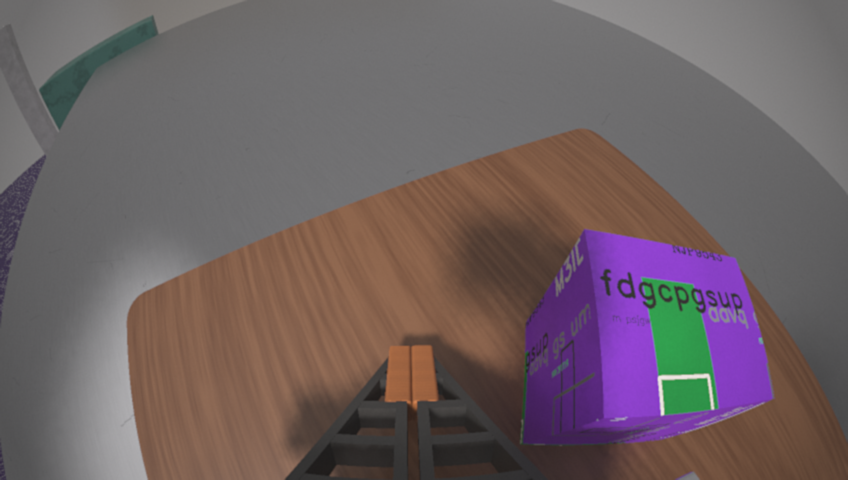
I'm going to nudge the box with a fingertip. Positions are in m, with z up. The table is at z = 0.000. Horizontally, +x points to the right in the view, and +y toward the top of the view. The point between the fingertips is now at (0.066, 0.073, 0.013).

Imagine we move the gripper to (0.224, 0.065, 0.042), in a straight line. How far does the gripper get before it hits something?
About 0.018 m

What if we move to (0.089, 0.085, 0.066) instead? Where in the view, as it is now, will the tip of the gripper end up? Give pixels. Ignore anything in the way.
(503, 238)
